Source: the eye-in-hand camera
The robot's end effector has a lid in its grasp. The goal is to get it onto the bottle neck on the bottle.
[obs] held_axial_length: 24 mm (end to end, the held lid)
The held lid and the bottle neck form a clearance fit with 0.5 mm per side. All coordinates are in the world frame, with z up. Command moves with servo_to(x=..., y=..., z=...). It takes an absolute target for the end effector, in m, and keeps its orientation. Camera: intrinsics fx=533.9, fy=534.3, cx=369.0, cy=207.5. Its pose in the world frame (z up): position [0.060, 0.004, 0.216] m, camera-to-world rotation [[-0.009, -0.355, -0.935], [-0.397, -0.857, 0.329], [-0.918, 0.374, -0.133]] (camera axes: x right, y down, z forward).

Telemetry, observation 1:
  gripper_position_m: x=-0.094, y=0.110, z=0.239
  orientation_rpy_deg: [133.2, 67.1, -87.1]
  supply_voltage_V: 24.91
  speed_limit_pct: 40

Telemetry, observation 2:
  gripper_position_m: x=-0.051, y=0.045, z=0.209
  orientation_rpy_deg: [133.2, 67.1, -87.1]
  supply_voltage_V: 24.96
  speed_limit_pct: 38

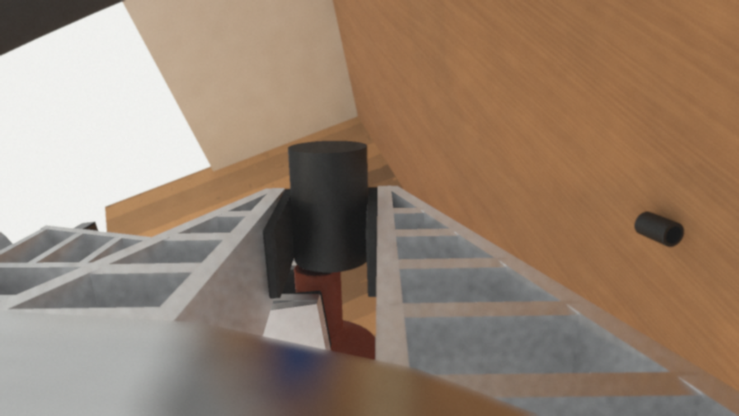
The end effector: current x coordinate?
-0.051
